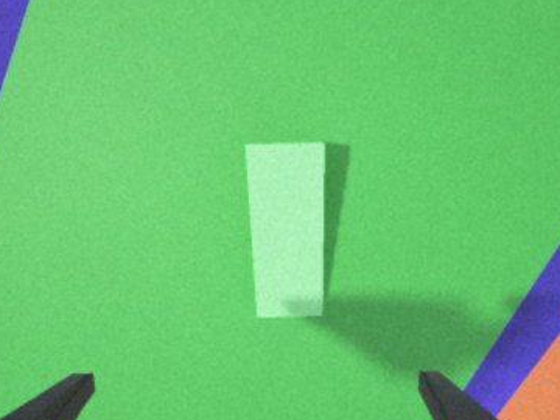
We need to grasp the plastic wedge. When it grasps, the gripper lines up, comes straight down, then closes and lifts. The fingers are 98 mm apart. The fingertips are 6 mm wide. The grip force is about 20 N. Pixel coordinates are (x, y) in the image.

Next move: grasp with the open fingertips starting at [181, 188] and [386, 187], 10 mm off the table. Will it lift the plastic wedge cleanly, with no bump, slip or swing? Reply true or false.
true
